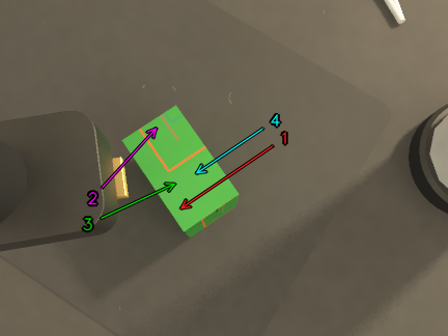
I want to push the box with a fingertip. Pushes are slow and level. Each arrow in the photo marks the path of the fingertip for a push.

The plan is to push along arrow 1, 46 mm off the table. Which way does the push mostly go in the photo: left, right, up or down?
left

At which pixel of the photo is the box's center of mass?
(183, 176)

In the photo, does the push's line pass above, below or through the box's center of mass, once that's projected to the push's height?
Below it

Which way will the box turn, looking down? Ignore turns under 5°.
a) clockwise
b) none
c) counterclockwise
a
